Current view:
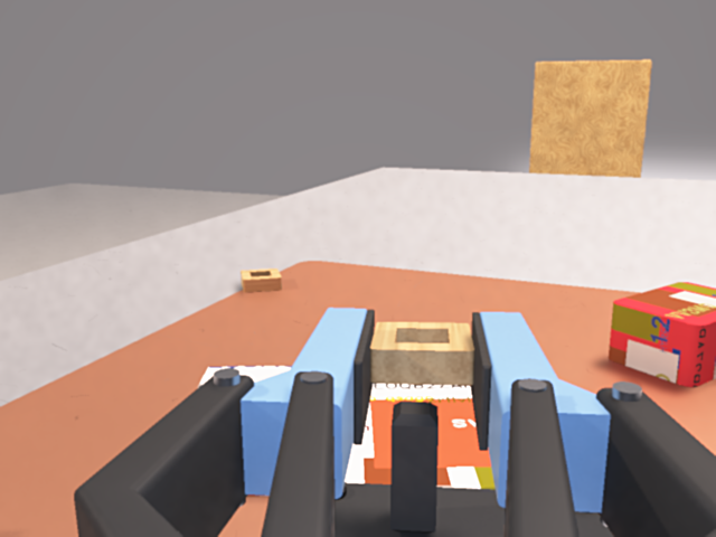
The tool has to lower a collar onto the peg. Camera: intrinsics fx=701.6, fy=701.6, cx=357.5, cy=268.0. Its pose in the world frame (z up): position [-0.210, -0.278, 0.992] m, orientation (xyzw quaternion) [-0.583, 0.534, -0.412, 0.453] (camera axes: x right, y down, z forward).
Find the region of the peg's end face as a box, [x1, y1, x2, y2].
[400, 400, 429, 414]

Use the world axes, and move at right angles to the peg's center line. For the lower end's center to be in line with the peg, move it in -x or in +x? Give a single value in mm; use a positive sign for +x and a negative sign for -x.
-4.2

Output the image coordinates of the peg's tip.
(415,407)

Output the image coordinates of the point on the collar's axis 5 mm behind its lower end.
(422,347)

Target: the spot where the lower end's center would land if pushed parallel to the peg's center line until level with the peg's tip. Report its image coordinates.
(421,400)

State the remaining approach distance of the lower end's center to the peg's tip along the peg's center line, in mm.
8.1 mm

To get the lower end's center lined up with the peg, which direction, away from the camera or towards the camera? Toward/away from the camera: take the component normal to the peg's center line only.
towards

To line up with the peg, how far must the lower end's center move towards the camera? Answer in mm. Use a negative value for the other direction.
4.2

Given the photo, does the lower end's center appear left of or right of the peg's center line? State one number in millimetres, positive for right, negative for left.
1.4

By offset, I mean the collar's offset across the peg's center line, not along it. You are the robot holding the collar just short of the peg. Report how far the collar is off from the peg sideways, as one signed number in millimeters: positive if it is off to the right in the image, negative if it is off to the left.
+1.4 mm

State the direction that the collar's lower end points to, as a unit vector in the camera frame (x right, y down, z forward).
[0.01, 0.98, 0.19]

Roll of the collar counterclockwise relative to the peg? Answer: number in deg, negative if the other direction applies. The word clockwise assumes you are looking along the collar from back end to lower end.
0

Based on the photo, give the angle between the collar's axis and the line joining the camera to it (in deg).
71°

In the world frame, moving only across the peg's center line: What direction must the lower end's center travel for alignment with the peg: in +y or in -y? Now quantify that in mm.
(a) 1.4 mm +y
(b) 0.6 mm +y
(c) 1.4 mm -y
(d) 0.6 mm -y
a

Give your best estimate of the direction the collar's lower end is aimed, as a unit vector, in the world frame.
[-0.06, -0.01, -1.00]

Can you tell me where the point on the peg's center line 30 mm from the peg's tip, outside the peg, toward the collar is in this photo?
(417,282)

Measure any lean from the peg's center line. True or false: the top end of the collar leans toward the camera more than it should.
False

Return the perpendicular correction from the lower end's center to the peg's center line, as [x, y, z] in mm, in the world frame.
[-4.2, 1.4, 0.0]

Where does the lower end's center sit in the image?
(422,368)

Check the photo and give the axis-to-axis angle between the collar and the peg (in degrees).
4°
